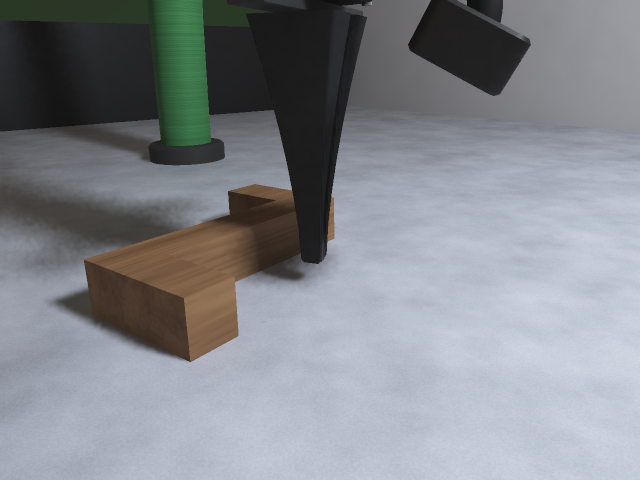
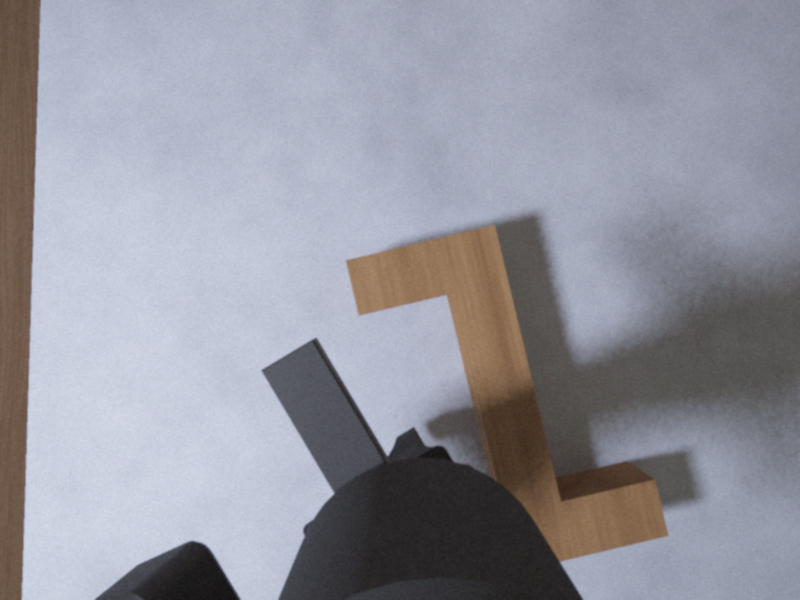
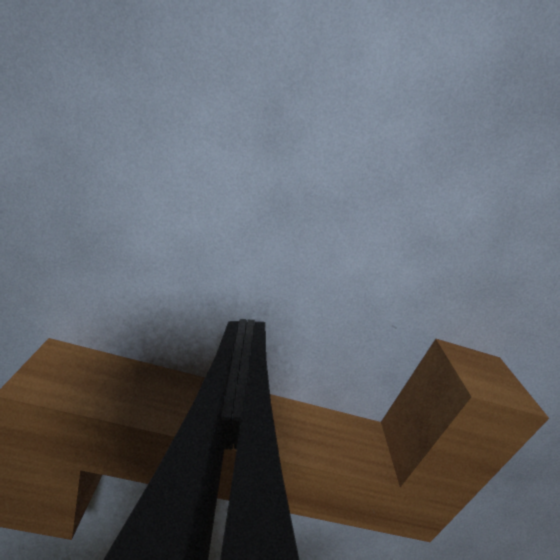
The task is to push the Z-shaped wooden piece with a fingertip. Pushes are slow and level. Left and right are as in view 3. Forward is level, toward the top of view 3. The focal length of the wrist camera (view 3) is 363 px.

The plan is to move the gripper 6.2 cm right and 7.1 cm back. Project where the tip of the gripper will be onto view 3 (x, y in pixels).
(407, 477)

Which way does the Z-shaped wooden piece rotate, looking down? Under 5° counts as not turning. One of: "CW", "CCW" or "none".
CW

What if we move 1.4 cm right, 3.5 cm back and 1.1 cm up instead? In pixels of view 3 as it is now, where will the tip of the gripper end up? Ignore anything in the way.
(290, 439)

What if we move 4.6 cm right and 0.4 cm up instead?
(396, 340)

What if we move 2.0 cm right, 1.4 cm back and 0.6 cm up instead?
(310, 379)
